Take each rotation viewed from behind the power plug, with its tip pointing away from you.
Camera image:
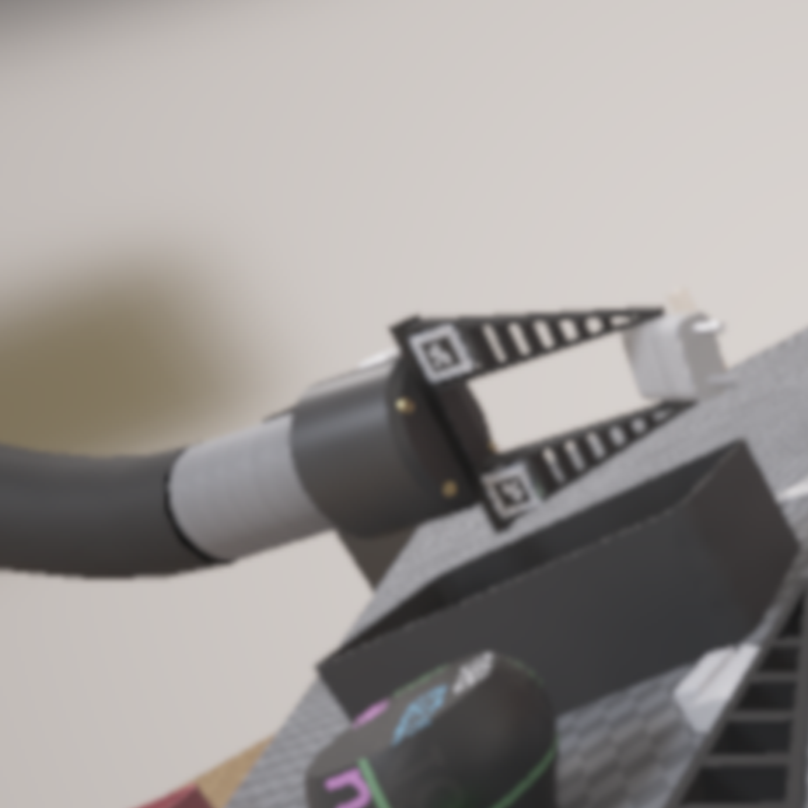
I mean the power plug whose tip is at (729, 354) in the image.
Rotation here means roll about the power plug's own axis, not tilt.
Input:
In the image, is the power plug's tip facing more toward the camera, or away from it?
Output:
Toward
